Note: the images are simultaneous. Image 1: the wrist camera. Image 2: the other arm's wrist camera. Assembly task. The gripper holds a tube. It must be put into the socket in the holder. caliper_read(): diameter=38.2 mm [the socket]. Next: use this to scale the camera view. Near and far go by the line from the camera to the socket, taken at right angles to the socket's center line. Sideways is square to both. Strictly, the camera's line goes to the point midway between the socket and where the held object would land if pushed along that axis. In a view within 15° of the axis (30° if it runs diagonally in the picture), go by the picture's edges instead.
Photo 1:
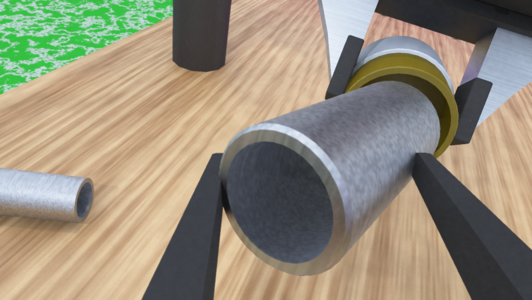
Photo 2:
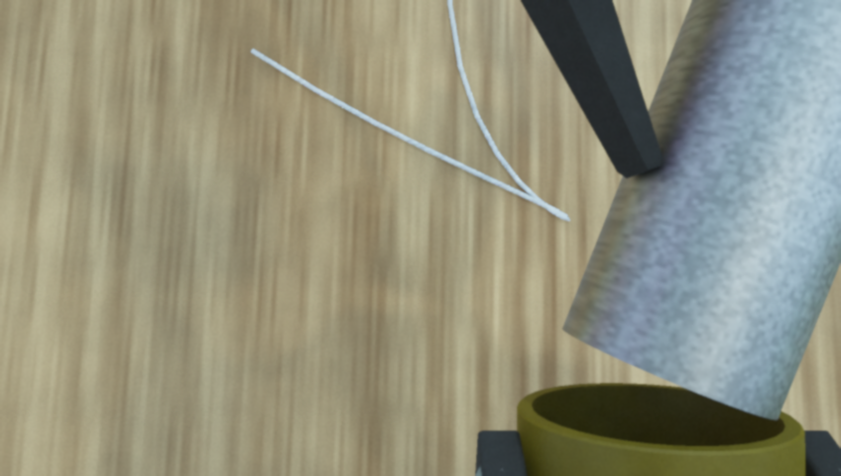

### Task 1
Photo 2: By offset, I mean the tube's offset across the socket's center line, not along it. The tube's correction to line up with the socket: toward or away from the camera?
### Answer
Toward
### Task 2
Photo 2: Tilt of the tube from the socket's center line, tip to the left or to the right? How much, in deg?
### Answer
20.6° left
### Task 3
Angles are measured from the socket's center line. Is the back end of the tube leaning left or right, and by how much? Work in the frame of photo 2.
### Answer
Right, 20.6°
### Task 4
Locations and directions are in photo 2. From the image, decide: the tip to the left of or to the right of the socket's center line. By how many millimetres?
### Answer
2 mm right
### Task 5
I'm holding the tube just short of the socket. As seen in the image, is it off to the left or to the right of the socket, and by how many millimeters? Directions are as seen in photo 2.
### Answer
To the right, 2 mm
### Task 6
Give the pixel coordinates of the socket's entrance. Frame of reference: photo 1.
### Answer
(394, 123)
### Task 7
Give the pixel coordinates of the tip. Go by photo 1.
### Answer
(388, 129)
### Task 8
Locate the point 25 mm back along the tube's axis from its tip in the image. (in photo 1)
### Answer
(360, 147)
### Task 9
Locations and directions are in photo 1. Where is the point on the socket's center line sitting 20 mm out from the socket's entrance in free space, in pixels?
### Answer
(395, 147)
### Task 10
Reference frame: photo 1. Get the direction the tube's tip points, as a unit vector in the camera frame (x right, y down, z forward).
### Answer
[0.60, -0.27, 0.75]
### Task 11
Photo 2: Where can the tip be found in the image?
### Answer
(662, 369)
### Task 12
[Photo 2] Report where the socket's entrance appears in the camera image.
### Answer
(650, 410)
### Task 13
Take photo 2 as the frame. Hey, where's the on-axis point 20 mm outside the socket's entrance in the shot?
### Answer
(649, 287)
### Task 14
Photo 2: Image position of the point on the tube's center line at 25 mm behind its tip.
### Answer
(719, 227)
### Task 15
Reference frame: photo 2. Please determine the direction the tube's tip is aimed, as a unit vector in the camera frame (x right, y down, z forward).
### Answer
[-0.36, 0.93, 0.02]
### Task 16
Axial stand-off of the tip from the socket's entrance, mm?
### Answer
6 mm
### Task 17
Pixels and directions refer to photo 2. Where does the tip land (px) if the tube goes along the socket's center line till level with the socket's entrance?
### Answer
(663, 409)
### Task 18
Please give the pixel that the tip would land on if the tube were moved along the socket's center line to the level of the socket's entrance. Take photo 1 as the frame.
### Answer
(388, 122)
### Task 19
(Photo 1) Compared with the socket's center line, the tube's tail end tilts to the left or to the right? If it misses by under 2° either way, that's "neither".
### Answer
left
